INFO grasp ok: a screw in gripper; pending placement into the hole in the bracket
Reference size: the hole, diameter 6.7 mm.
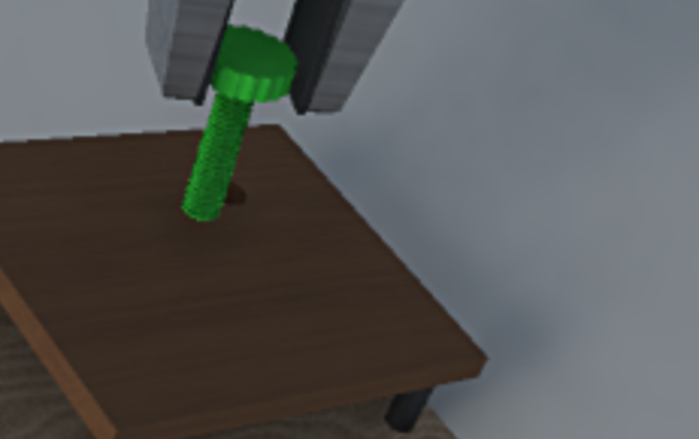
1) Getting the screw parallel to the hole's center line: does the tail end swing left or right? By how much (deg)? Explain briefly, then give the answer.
Tip at (200, 209)
20 mm back along its center line: (234, 101)
If it were straight, that would be at (245, 102)
The difference has a component of 11.4 px left
At about 6.87 px/mm, that's 11.4 / 6.87 = 1.7 mm
Its tail end leans asin(1.7 / 20) = 5° that way, so its tip points right
=> Right, 5 degrees

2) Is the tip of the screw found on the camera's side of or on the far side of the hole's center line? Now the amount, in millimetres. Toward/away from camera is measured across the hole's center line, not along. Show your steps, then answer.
Tip at (200, 209), hole at (227, 191)
Gap along the axis ≈ 1.7 mm
Pushed straight in, it lands at (196, 218)
Its miss has a component of 36.0 px towards the camera
Scale that way ≈ 3.47 px/mm
Offset = 36.0 / 3.47 = 10.4 mm
=> Camera's side, 10.4 mm

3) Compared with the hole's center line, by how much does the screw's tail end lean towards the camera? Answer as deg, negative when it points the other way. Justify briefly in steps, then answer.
If it were straight, the screw would be seen about 58° from end-on
It's seen about 56° from end-on
Its tail end leans 58 - 56 = 2° towards the camera, so its tip points away from the camera
=> 2

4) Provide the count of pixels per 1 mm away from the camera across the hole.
3.4

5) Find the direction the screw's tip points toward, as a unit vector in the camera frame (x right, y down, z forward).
[-0.32, 0.82, 0.48]

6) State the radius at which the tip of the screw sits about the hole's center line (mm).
10.7 mm
